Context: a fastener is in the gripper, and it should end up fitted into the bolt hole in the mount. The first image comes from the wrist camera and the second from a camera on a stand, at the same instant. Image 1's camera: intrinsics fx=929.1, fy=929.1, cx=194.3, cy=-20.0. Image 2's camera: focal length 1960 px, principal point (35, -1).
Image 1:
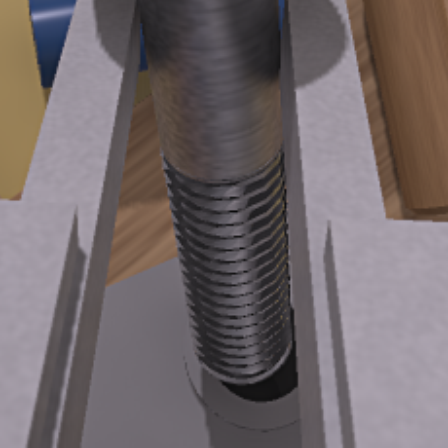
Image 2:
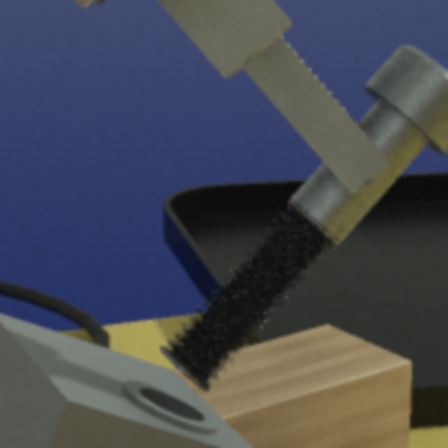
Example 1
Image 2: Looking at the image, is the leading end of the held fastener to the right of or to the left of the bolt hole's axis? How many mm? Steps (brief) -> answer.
Tip at (182, 370), bolt hole at (172, 404)
Gap along the axis ≈ 7.7 mm
Pushed straight in, it lands at (170, 400)
Its miss has a component of 3.3 px to the left
Scale that way ≈ 4.27 px/mm
Offset = 3.3 / 4.27 = 0.8 mm
Final answer: left, 0.8 mm

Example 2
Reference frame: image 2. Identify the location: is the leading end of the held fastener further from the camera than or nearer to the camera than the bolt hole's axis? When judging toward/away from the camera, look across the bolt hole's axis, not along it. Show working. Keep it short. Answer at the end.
Image 2: tip at (182, 370), bolt hole at (172, 404)
Image 1: tip at (242, 338), bolt hole at (259, 346)
Let g be the gap along the axis, d the offset away from image 2's camera, and s the offset to the right in image 2
s ≈ -0.8 mm
In image 2 it looks 8.2 mm out along the axis: 0.98 g + 0.22 d = 8.2
In image 1 it looks -2.9 mm across the axis (right is positive): -0.97 d - 0.25 s = -2.9
Solving: g = 7.6 mm, d = 3.2 mm
Final answer: further

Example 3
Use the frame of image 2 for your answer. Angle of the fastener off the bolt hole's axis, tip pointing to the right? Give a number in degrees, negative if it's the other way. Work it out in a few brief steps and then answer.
Tip at (182, 370)
50 mm back along its center line: (322, 213)
If it were straight, that would be at (265, 178)
The difference has a component of 66.1 px to the right
At about 4.27 px/mm, that's 66.1 / 4.27 = 15.5 mm
Its back end leans asin(15.5 / 50) = 18° that way, so its tip points to the left
Final answer: -18

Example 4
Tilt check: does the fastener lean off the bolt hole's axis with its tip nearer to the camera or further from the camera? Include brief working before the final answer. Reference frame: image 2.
If it were straight, the fastener would be seen about 79° from end-on
It's seen about 86° from end-on
Its back end leans 86 - 79 = 7° further from the camera, so its tip points nearer to the camera
Final answer: nearer
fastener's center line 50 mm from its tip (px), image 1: (219, 116)
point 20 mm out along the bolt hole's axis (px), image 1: (268, 316)
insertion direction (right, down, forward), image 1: [-0.01, 0.54, 0.84]
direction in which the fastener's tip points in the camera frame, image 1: [0.09, 0.78, 0.62]
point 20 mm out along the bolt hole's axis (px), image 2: (205, 327)
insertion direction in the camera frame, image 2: [-0.39, 0.92, 0.06]
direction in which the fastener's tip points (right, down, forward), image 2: [-0.67, 0.75, -0.03]
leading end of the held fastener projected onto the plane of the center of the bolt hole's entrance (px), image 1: (239, 348)
